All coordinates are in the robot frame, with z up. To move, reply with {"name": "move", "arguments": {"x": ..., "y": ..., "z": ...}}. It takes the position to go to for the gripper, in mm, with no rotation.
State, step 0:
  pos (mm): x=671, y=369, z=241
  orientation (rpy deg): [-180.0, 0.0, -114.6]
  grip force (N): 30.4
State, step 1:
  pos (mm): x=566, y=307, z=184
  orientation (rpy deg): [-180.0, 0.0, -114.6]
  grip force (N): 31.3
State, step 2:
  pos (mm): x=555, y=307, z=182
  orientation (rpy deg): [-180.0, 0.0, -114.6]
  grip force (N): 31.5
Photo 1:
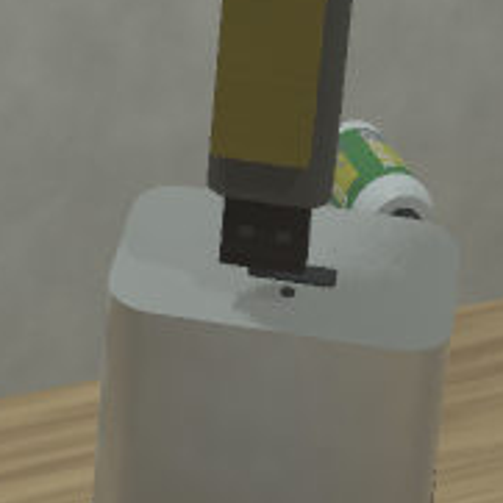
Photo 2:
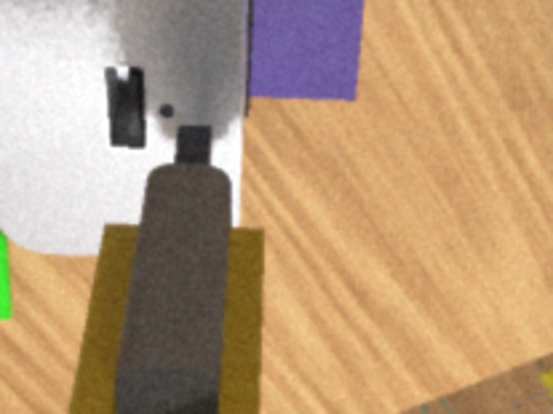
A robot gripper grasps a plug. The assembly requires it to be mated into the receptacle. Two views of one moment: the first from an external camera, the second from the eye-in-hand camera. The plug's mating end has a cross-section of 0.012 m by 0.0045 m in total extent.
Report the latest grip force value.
31.5 N
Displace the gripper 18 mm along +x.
{"name": "move", "arguments": {"x": 573, "y": 307, "z": 182}}
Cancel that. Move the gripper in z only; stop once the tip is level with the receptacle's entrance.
{"name": "move", "arguments": {"x": 555, "y": 307, "z": 175}}
